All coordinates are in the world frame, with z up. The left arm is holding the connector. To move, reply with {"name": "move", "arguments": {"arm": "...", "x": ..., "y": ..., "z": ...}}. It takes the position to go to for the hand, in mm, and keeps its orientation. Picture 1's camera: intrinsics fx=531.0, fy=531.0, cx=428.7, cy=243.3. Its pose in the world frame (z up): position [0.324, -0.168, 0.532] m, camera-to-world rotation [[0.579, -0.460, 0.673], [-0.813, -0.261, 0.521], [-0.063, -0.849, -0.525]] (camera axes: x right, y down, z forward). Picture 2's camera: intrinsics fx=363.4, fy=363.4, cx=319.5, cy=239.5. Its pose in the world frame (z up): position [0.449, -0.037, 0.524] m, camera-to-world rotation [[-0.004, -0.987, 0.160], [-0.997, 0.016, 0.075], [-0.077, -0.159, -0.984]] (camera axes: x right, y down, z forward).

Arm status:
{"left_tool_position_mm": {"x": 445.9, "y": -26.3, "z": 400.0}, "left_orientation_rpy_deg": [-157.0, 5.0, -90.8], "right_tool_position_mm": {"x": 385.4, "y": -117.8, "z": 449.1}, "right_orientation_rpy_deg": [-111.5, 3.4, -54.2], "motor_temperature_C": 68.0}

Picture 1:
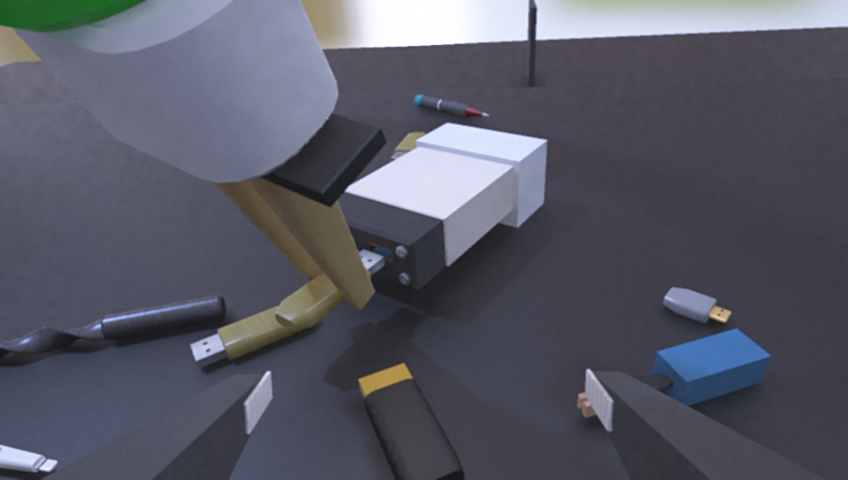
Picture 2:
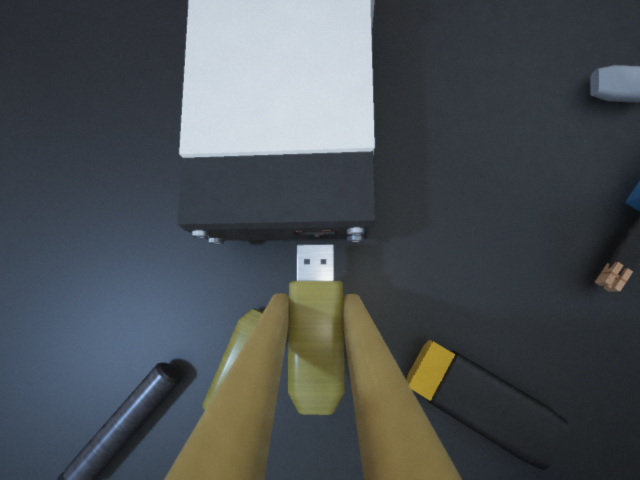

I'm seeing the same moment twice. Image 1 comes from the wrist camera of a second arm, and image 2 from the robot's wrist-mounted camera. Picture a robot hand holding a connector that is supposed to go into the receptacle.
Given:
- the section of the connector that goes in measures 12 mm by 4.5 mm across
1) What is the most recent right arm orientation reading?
[-111.5, 3.4, -54.2]
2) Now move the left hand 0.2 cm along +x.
{"name": "move", "arguments": {"arm": "left", "x": 447.9, "y": -26.3, "z": 400.0}}
